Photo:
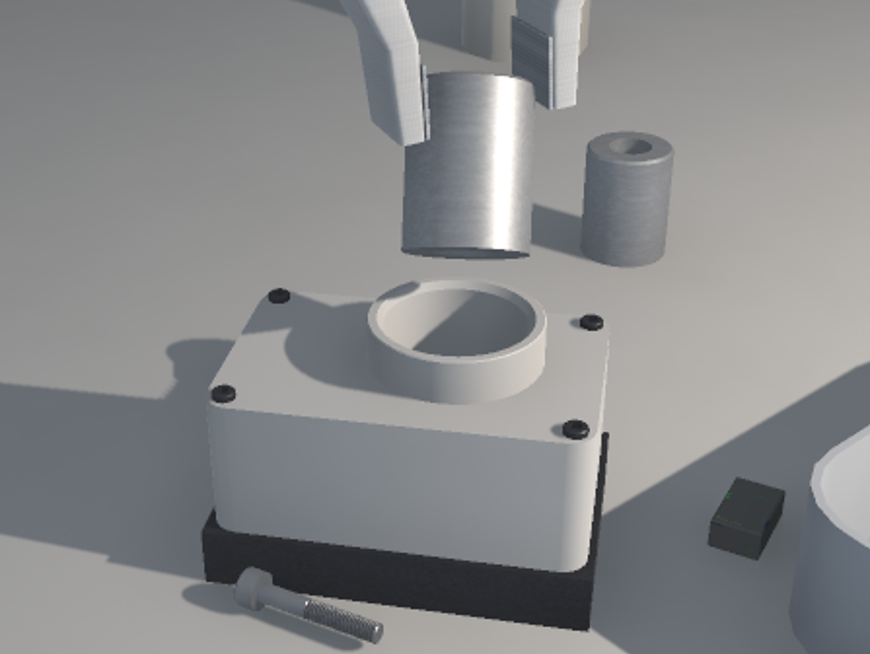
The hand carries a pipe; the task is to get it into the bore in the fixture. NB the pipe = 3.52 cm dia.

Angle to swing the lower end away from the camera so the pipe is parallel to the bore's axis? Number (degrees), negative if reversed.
32

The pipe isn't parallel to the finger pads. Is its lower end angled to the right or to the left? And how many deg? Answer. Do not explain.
Left, 18°

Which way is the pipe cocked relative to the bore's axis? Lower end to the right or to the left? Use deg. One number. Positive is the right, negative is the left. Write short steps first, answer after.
Lower end at (465, 253)
30 mm back along its center line: (469, 144)
If it were straight, that would be at (467, 151)
The difference has a component of 2.2 px to the right
At about 3.74 px/mm, that's 2.2 / 3.74 = 0.6 mm
Its top leans asin(0.6 / 30) = 1° that way, so its lower end points to the left
Answer: -1

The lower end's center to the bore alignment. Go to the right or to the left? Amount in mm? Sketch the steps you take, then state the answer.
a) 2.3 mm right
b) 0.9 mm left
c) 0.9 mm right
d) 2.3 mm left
Lower end at (465, 253), bore at (456, 316)
Gap along the axis ≈ 19.9 mm
Pushed straight in, it lands at (464, 317)
Its miss has a component of 8.3 px to the right
Scale that way ≈ 3.58 px/mm
Offset = 8.3 / 3.58 = 2.3 mm
Answer: d

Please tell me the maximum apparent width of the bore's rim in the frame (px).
145 px

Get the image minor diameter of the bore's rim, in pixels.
70 px

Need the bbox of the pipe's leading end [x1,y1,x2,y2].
[401, 246, 530, 259]

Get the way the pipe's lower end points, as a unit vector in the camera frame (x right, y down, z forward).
[-0.04, 1.00, -0.04]

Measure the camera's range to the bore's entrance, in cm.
39.0 cm
